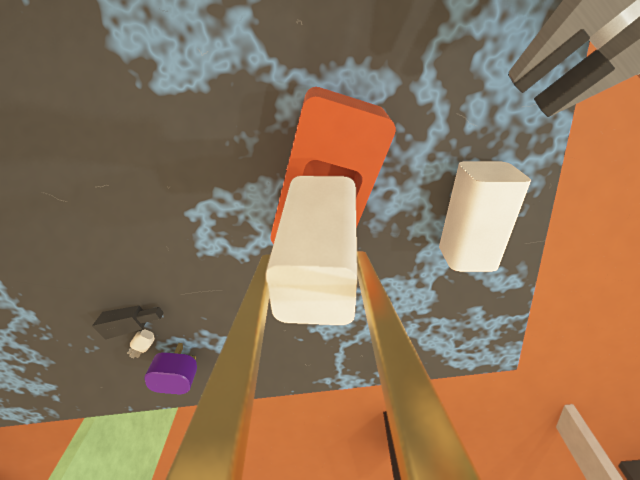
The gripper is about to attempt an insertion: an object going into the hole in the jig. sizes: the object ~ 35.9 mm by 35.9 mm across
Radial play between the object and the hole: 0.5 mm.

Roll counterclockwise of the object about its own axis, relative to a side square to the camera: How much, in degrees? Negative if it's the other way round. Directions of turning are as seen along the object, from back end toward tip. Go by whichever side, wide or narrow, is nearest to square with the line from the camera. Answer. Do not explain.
6
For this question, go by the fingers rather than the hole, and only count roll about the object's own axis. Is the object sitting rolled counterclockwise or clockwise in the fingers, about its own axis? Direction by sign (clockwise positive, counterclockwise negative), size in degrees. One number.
0
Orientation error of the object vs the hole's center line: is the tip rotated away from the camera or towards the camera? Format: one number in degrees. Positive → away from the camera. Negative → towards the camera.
-6
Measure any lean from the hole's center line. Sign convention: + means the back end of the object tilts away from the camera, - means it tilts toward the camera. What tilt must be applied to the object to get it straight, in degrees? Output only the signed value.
-6
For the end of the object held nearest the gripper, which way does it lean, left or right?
left
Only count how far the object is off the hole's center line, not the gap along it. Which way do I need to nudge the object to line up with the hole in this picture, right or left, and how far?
Right, 3.3 mm
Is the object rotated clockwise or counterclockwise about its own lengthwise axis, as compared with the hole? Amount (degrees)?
Counterclockwise, 17 degrees
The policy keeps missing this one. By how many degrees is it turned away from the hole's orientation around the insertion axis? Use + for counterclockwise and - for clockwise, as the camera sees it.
17°
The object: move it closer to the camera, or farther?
Farther
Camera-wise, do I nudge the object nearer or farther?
farther
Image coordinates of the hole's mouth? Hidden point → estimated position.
(328, 192)
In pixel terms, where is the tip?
(322, 204)
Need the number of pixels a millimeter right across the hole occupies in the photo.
1.6
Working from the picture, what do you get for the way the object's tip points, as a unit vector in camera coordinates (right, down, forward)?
[0.07, -0.64, 0.77]
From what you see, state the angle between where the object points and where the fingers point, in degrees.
11 degrees
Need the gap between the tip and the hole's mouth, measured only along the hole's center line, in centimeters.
2.10 cm
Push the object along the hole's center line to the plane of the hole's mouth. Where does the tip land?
(322, 188)
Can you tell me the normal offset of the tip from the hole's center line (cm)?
0.43 cm
